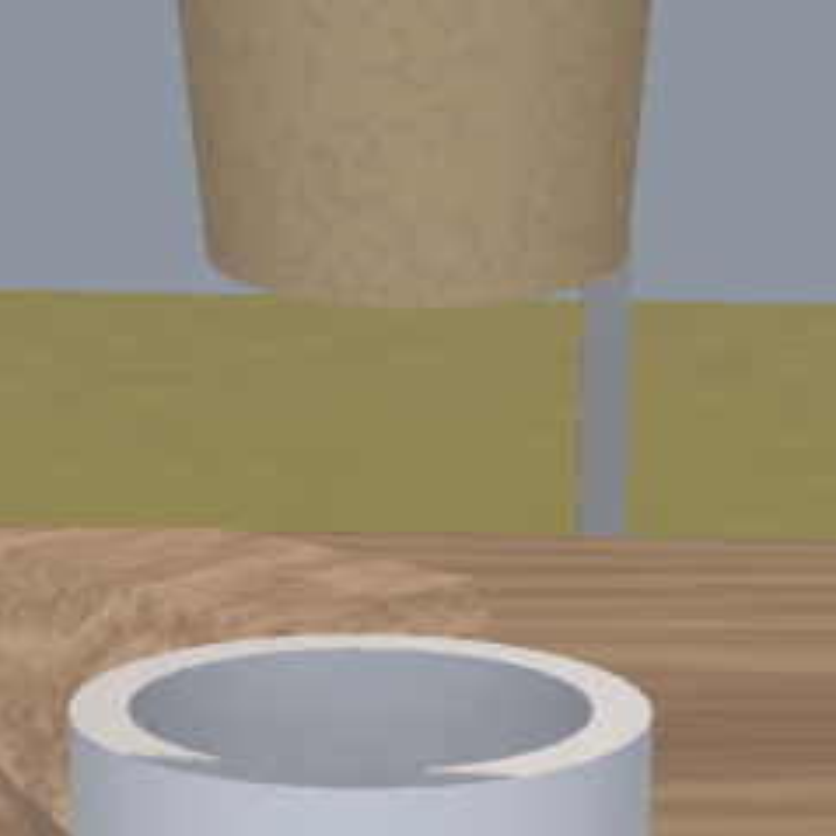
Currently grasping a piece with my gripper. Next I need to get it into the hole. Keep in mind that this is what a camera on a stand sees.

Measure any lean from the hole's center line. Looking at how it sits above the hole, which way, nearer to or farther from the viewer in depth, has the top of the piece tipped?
Toward the viewer
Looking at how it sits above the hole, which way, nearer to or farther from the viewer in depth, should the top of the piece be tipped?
Away from the viewer
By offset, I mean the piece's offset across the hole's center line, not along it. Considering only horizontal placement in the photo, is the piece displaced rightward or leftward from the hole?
It's displaced rightward.
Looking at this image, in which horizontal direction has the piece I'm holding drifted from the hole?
To the right.
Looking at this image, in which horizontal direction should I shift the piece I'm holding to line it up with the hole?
To the left.
